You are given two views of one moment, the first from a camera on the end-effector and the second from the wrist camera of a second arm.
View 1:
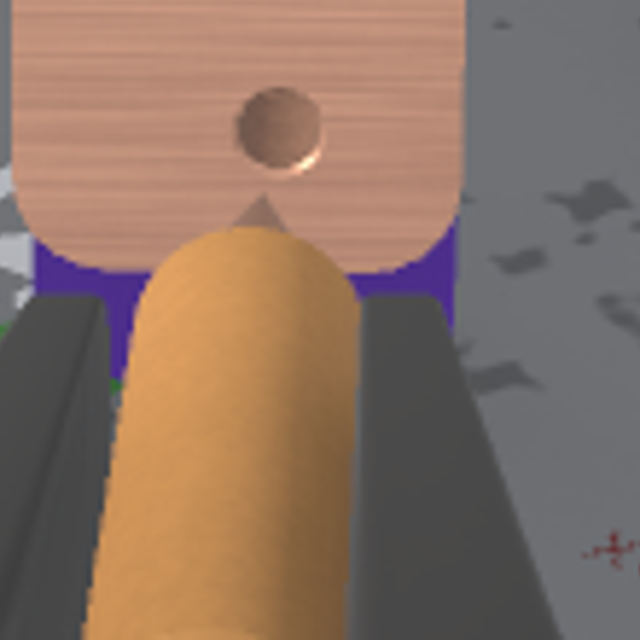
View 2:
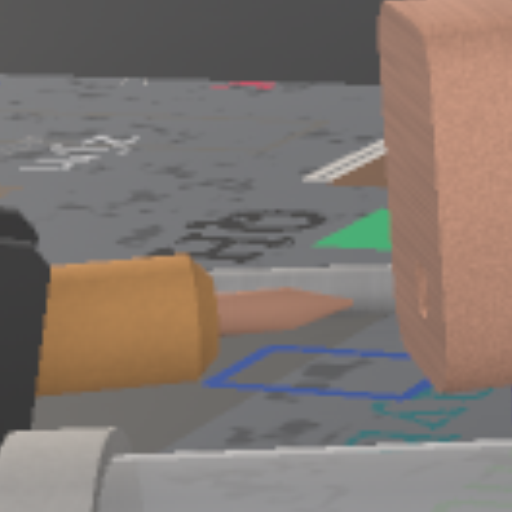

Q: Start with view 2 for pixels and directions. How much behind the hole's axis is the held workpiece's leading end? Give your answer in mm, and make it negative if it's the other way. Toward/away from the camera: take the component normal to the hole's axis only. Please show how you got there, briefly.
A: View 2: tip at (352, 302), hole at (421, 288)
View 1: tip at (262, 199), hole at (278, 132)
Let g be the gap along the axis, d the offset away from view 2's camera, and s the offset downward in view 2
s ≈ 0.6 mm
In view 2 it looks 6.3 mm out along the axis: 0.98 g + 0.18 d = 6.3
In view 1 it looks -0.6 mm across the axis (right is positive): -0.95 d + 0.31 s = -0.6
Solving: g = 6.3 mm, d = 0.8 mm
Answer: 0.8

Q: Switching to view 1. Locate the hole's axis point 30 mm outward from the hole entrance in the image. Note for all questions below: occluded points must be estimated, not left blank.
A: (256, 427)

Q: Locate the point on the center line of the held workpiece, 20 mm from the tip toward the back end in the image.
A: (244, 392)

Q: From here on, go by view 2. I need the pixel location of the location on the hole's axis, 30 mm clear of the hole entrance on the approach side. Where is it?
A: (87, 325)

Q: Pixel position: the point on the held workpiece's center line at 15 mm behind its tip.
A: (185, 318)

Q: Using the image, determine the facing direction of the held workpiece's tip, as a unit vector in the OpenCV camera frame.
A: [0.98, -0.06, 0.21]

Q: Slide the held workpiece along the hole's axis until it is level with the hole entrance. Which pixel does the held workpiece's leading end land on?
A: (420, 295)

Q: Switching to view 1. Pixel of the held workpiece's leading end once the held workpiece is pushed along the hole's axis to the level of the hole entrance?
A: (266, 145)
